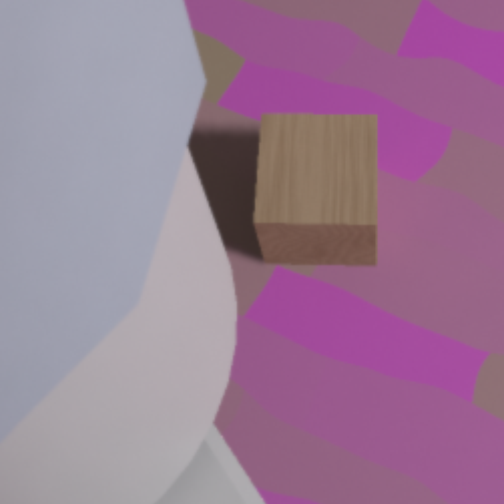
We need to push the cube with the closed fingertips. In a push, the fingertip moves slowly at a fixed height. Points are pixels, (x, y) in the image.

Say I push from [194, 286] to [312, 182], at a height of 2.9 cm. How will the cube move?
It slides along with almost no turn.
